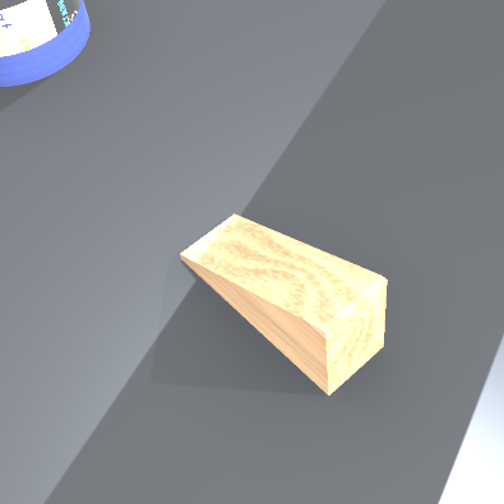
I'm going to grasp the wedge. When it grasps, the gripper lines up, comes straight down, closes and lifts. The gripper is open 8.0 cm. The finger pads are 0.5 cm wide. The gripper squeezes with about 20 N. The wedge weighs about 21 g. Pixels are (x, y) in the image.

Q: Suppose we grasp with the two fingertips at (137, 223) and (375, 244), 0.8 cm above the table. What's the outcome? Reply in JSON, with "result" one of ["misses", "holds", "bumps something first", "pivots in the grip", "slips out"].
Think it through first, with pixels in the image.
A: Way in: clear.
The fingers overlap it by 0.6 cm from their tips.
They meet a corner or a slope.
That's too steep for friction to hold.
Answer: {"result": "slips out"}
